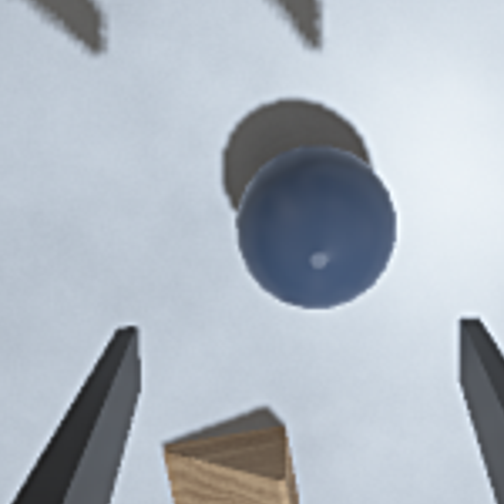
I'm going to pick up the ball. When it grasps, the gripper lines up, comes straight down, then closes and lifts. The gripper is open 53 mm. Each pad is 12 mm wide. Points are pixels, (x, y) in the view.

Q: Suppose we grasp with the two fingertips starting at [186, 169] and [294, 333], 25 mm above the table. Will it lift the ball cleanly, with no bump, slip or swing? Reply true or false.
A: false
